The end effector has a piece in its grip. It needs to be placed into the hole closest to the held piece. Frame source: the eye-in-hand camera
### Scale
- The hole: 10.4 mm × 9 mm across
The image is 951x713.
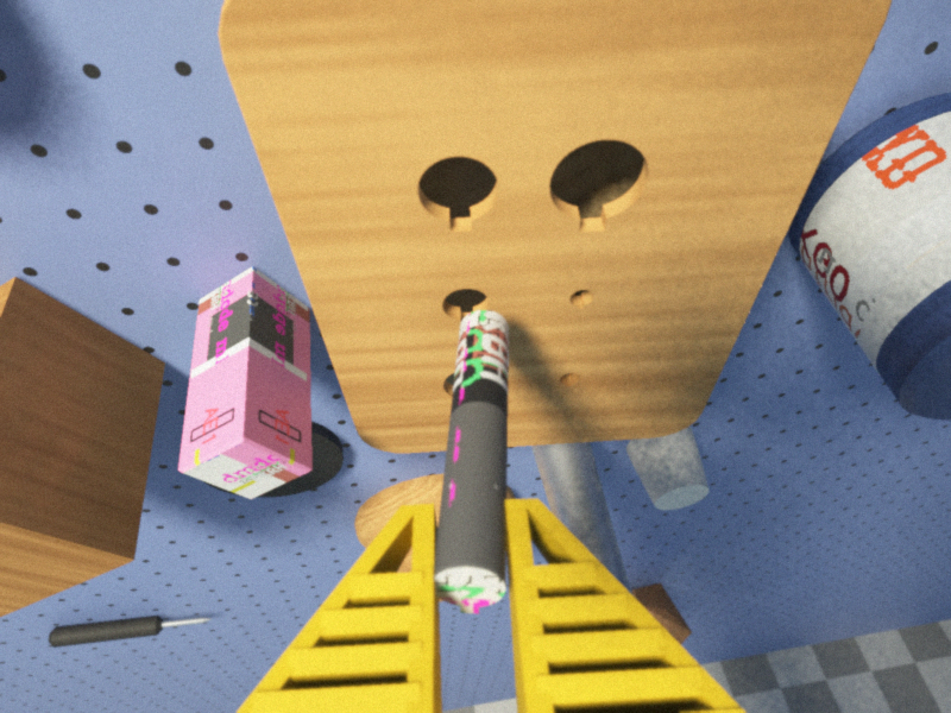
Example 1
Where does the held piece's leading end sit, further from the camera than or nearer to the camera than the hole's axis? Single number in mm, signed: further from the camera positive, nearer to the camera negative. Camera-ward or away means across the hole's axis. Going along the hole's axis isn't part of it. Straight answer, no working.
-2.0
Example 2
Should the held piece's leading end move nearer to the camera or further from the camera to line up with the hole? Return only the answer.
Further
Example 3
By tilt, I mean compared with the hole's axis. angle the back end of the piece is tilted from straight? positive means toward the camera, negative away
+14°
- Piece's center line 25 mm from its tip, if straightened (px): [493, 453]
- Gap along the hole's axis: 8.0 mm
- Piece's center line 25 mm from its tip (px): [478, 431]
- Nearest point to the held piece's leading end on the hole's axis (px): [468, 338]
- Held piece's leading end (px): [484, 329]
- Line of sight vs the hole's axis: 48°
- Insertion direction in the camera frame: [-0.05, -0.80, 0.60]
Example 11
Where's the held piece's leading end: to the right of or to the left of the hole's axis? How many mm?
Right, 3.0 mm
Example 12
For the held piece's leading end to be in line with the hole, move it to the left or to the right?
Left
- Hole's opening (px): [466, 305]
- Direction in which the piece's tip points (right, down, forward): [0.05, -0.64, 0.77]
